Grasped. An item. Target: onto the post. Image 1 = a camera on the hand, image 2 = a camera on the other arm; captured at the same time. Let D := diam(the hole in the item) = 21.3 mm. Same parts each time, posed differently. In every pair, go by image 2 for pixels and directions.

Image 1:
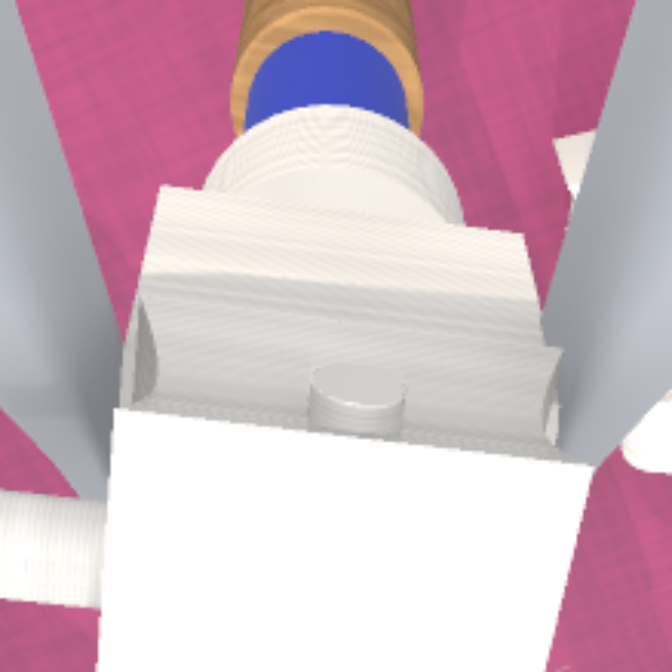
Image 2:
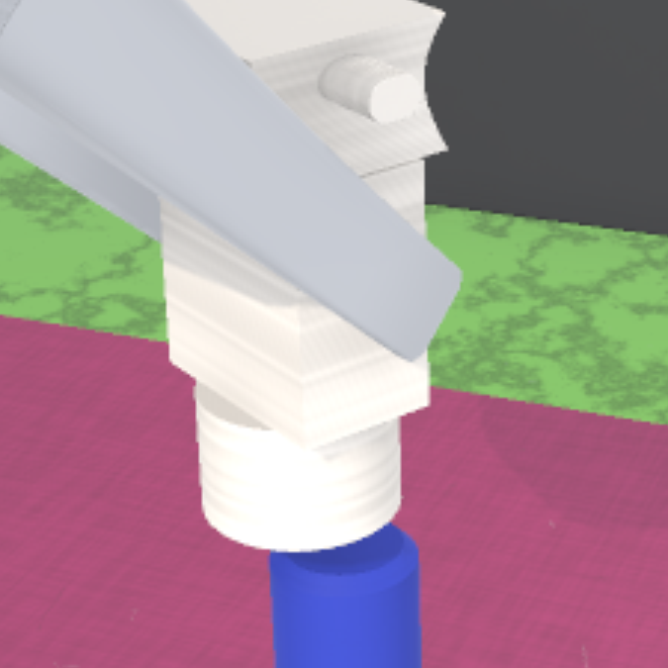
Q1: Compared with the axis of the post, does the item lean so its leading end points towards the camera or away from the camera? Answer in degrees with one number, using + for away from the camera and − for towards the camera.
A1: 0

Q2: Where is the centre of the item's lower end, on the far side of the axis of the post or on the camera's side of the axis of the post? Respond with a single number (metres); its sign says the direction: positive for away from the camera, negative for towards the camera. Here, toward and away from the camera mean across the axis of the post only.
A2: -0.0039

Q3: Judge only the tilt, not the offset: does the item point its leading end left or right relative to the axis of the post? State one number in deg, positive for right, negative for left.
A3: 0

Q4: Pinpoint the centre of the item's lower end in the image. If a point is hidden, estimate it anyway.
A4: (302, 500)

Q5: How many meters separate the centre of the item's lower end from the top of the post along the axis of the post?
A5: 0.0089 m

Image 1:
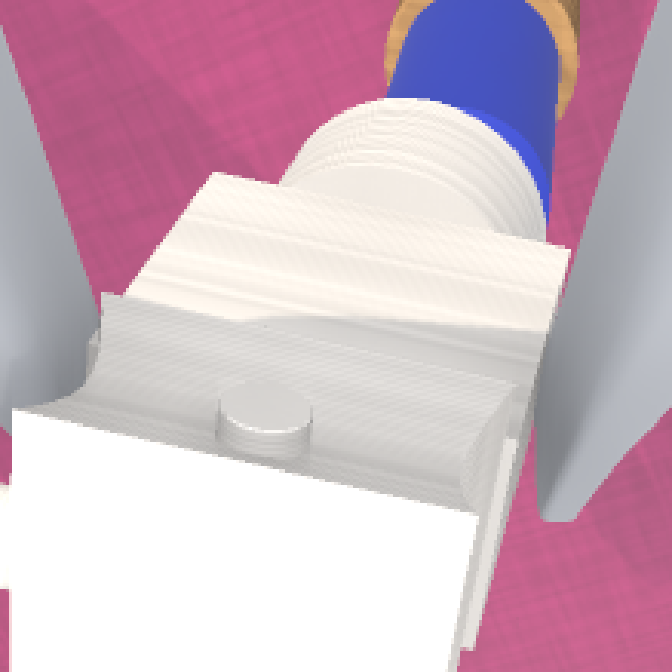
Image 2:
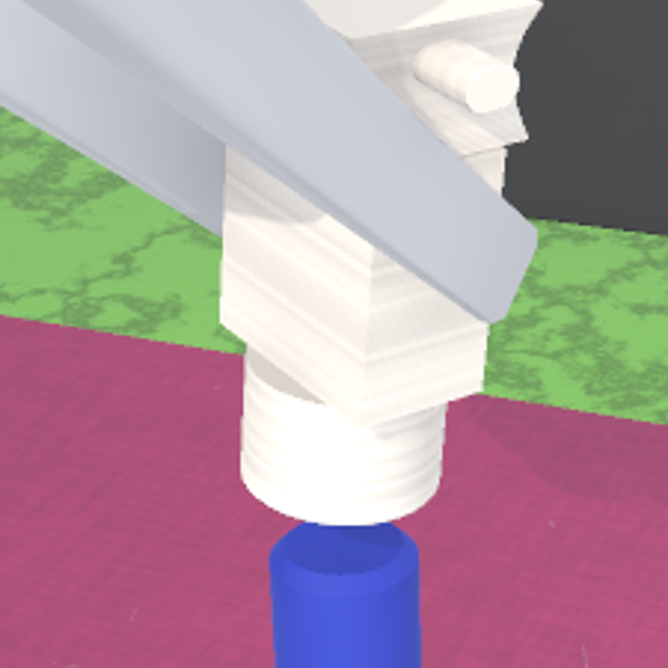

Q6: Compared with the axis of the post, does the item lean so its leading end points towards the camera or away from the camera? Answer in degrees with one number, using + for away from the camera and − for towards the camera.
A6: 2

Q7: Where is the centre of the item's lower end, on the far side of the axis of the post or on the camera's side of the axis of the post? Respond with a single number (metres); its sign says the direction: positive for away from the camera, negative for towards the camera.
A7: -0.0039

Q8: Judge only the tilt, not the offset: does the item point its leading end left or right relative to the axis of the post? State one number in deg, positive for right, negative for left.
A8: -5

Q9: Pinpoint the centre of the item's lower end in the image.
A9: (340, 472)

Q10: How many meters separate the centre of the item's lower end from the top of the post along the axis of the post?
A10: 0.0128 m

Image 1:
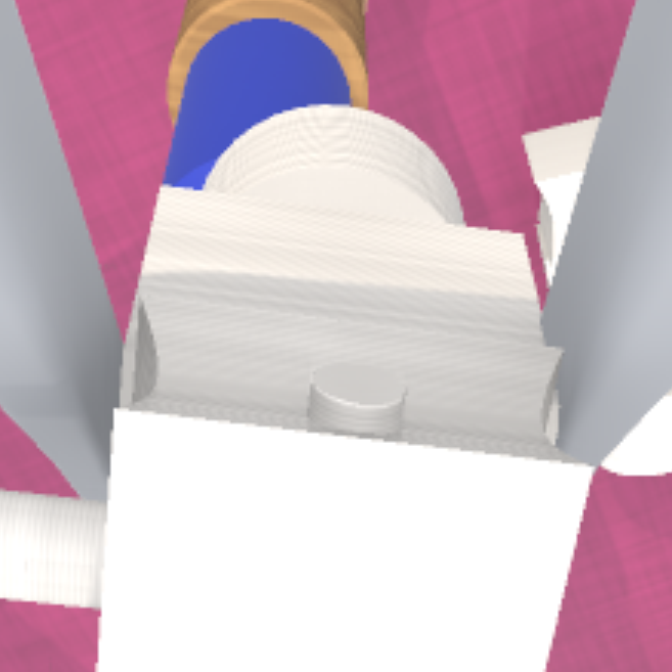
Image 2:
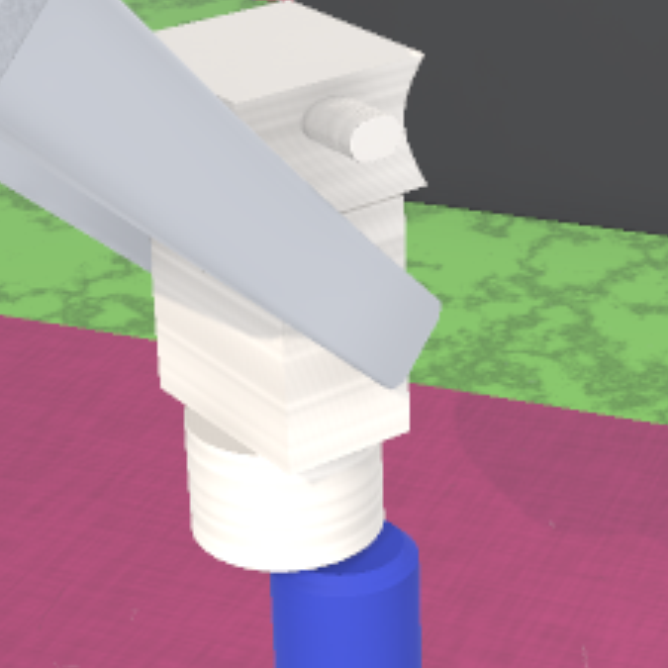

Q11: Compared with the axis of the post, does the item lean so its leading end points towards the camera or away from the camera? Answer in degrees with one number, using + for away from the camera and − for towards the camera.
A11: 0

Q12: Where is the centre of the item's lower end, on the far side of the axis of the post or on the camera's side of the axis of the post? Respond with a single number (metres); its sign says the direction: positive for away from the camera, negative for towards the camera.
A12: 0.0037

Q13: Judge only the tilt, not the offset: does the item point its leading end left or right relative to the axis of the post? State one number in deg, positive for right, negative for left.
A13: 0

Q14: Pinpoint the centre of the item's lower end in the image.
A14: (288, 521)

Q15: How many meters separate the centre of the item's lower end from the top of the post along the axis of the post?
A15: 0.0015 m

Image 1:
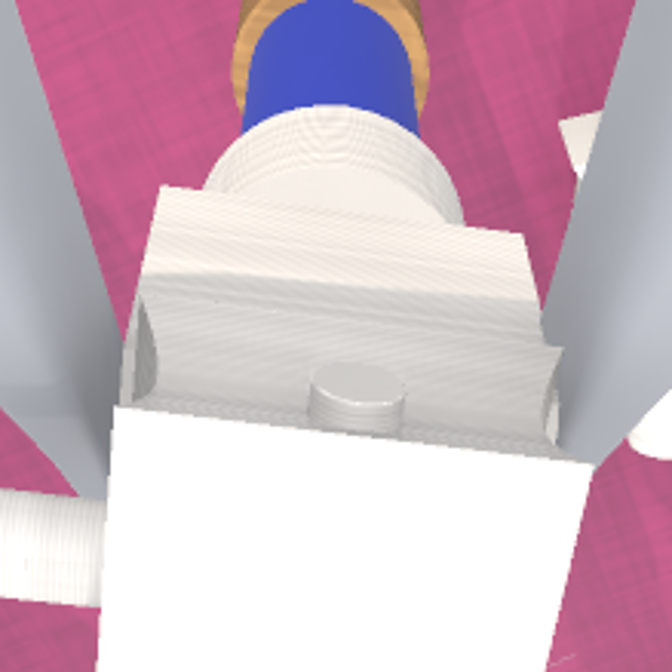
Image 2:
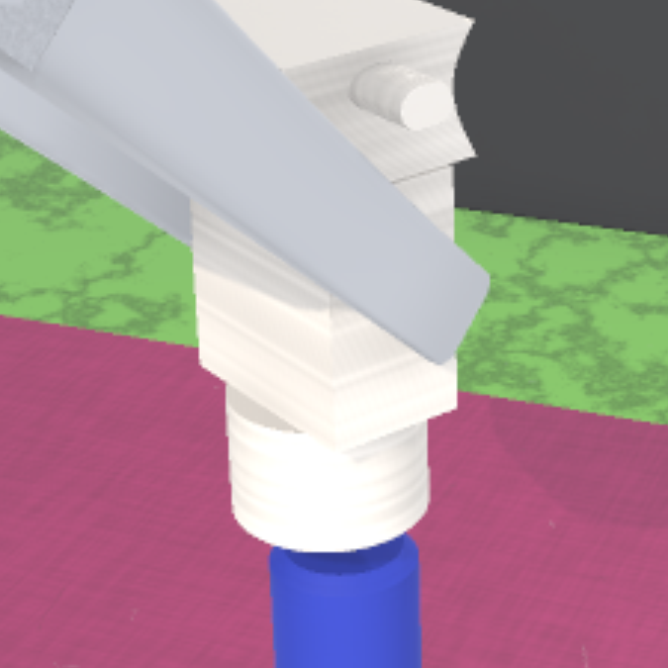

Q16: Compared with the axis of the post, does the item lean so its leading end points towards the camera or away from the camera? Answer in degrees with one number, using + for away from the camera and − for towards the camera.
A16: 0

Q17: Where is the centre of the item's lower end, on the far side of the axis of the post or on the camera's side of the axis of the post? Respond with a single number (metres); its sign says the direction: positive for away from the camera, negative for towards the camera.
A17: -0.0013

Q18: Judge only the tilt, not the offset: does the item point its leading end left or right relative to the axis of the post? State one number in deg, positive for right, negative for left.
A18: 0

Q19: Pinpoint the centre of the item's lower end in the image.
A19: (330, 502)

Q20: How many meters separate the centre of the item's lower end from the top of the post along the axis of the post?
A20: 0.0070 m
